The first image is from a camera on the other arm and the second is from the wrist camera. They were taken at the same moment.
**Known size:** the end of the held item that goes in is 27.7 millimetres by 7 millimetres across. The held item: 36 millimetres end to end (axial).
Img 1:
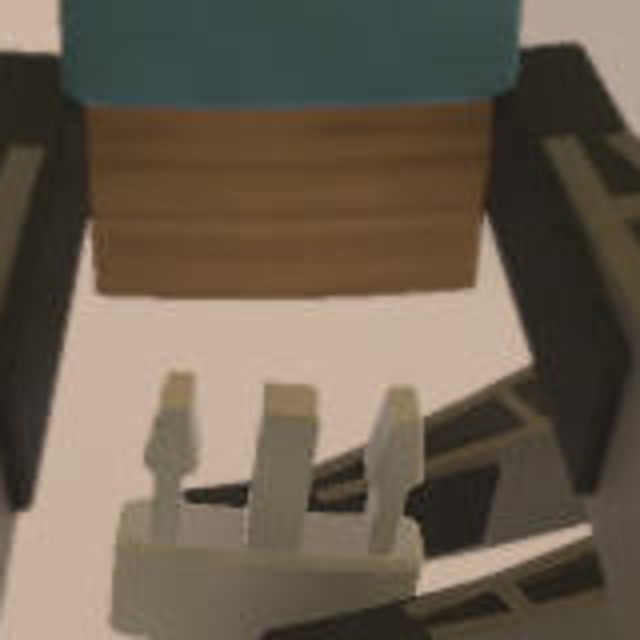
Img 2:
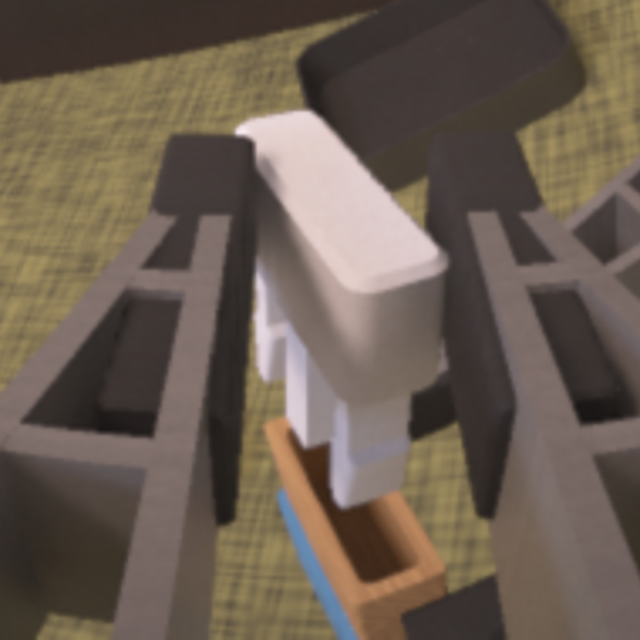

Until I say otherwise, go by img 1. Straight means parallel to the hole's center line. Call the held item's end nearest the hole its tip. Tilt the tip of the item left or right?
Left

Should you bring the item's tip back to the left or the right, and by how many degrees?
The left, 5°

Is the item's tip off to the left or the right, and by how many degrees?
The right, 5°

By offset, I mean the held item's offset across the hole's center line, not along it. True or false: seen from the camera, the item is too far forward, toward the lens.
False

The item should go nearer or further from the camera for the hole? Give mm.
Nearer, 1.1 mm.

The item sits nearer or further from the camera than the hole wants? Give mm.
Further, 1.1 mm.

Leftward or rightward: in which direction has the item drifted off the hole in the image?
Rightward

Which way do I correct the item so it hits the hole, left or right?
left

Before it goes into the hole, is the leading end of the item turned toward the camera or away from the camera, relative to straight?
away
